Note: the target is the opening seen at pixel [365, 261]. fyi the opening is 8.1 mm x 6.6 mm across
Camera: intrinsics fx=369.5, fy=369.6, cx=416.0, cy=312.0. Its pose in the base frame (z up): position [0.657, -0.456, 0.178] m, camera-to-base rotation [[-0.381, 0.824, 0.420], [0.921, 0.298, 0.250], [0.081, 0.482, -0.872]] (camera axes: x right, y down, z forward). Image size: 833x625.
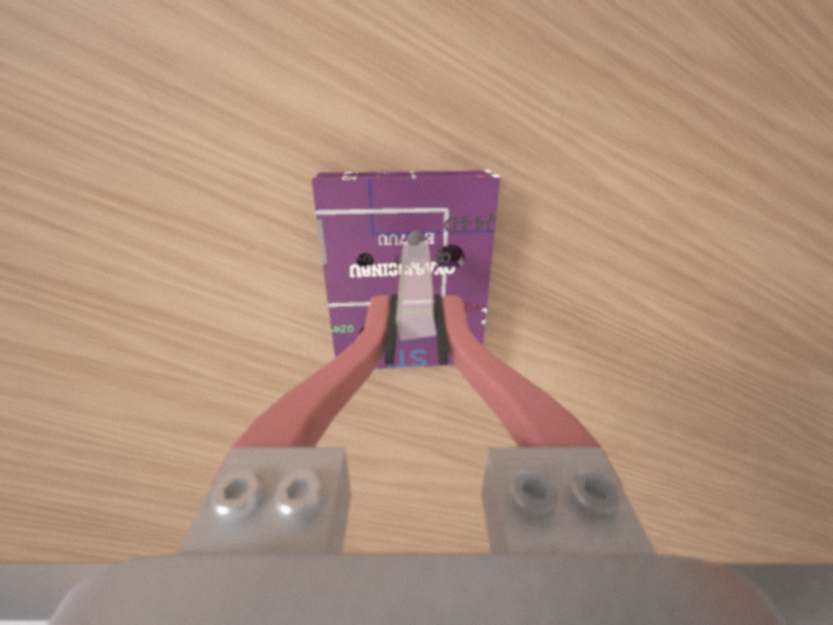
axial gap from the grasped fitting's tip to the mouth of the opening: 10.8 mm
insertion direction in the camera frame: [-0.08, -0.48, 0.87]

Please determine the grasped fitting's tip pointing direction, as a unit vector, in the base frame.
[-0.05, 0.07, -1.00]

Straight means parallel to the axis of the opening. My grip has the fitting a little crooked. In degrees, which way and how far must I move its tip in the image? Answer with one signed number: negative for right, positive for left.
5°

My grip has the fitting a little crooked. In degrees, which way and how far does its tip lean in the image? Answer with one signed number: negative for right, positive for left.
-5°

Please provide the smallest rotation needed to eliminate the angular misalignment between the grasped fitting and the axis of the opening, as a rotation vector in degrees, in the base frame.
[-4, -3, 0]

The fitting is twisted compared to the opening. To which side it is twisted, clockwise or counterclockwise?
Counterclockwise

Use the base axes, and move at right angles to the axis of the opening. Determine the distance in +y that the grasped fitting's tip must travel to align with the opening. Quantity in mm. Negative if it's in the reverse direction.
-15.5

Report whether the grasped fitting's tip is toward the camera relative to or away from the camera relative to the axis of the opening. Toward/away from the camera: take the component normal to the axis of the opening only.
toward

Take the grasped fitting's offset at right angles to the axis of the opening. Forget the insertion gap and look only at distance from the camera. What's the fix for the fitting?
Move it away from the camera.

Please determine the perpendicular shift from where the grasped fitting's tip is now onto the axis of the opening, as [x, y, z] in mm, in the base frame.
[20.7, -15.5, 0.0]
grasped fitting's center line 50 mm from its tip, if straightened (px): (430, 291)
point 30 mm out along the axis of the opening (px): (362, 289)
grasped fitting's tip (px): (416, 239)
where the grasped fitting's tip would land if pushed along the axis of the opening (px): (414, 231)
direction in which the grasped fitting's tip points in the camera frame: [0.00, -0.50, 0.86]
